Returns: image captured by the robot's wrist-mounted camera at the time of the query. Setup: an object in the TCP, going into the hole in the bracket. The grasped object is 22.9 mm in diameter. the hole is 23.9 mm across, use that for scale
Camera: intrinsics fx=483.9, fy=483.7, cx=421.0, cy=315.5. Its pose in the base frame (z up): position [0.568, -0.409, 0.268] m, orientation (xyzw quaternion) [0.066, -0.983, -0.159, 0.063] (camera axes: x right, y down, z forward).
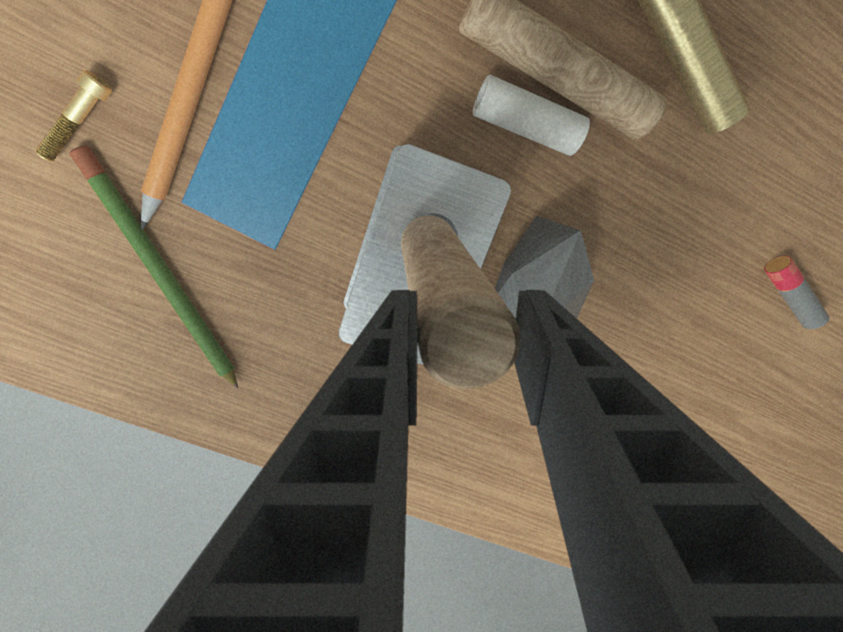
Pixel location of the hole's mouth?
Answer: [431, 240]
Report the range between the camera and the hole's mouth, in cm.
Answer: 21.6 cm
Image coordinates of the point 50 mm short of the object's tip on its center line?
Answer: [441, 275]
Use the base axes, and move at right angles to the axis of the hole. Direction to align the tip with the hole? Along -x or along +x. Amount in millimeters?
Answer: -x, 3.0 mm
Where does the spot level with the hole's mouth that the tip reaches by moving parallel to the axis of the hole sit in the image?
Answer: [425, 238]
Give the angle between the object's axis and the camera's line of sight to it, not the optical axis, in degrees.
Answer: 14°
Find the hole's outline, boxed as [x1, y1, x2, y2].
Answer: [405, 213, 458, 266]
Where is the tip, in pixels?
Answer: [427, 242]
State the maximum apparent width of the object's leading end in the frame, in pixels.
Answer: 46 px
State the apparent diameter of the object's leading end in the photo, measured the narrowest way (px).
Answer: 45 px
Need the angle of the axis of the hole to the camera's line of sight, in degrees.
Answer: 12°
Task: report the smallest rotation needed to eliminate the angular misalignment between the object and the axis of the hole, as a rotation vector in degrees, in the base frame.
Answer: [3, -1, 0]
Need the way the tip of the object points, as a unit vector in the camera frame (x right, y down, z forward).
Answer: [-0.08, -0.36, 0.93]
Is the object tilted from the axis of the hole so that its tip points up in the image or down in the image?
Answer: up
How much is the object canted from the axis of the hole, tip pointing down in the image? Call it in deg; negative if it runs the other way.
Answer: -2
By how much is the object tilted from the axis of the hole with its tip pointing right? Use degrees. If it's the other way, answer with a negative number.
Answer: 1
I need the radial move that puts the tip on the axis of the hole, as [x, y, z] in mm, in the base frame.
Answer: [-3.0, 0.7, 0.0]
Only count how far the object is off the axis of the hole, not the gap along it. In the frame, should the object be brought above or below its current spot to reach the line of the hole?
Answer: Below
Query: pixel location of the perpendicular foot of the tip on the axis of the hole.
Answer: [434, 244]
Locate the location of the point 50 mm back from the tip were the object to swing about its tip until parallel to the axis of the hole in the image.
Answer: [445, 269]
